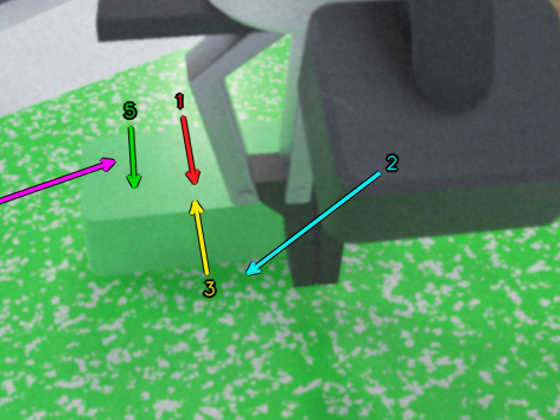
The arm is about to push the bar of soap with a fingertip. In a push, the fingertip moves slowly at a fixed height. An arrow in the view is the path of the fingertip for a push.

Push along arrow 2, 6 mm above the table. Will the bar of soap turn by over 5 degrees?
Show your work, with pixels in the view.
The push goes from [379, 173] to [248, 272].
In the view, it goes mostly left.
The center of mass is at [197, 193]. Projected to the push's height, it's at [197, 205].
The push's line passes below the center of mass.
Pushing left, below the center of mass, turns it clockwise.
Answer: Yes.
